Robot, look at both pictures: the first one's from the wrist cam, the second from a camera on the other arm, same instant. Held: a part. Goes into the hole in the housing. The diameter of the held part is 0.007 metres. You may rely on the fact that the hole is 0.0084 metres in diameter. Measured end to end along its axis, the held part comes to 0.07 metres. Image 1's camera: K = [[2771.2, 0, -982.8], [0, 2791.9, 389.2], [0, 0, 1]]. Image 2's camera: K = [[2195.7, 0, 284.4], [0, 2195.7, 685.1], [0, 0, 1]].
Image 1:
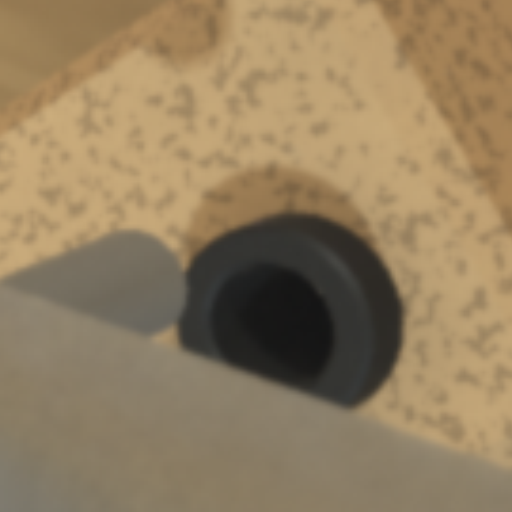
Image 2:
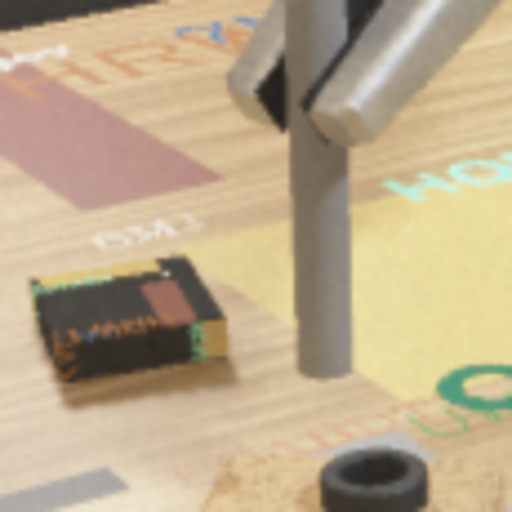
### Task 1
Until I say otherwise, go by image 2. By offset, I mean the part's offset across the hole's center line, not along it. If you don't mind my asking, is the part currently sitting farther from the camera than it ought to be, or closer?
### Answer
farther

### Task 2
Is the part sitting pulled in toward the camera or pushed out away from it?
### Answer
Pushed out away from the camera, 2.9 mm.

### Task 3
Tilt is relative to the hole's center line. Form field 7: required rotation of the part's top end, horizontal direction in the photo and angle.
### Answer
Left, 2°

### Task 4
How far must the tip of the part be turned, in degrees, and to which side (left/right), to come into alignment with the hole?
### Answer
2 degrees, right

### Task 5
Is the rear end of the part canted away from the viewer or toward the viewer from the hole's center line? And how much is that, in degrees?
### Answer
1 degree away
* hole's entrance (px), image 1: (267, 328)
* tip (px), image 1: (133, 283)
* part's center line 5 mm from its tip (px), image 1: (89, 302)
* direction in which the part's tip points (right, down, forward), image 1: [0.77, -0.25, 0.58]
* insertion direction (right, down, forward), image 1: [0.80, -0.24, 0.55]
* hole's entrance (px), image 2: (373, 470)
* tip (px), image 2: (325, 369)
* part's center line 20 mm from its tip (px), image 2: (320, 208)
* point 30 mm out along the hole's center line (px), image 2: (360, 235)
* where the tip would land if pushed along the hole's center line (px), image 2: (331, 462)
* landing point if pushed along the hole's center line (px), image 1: (245, 241)
